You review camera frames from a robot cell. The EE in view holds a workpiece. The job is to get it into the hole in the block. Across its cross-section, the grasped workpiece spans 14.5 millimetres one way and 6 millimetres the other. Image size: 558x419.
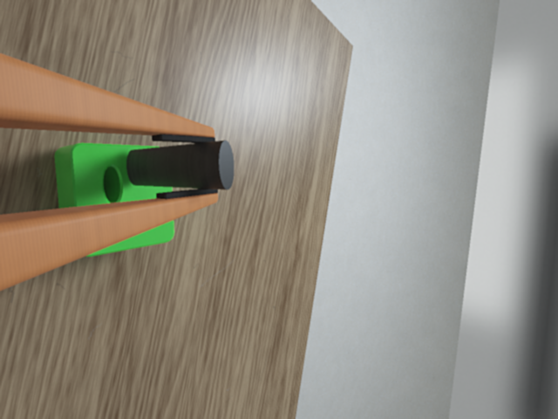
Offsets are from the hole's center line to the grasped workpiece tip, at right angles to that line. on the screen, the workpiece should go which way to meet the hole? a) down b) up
a
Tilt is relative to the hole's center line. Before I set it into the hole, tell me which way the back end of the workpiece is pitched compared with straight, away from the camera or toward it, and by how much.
Away from the camera by 5°
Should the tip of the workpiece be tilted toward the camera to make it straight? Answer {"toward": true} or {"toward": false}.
{"toward": false}
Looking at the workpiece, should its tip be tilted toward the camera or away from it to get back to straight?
away
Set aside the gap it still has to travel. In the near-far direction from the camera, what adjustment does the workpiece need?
Move it nearer the camera.
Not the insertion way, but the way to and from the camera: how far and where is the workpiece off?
7.3 mm too far from the camera
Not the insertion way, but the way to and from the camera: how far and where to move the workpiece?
7.3 mm closer to the camera
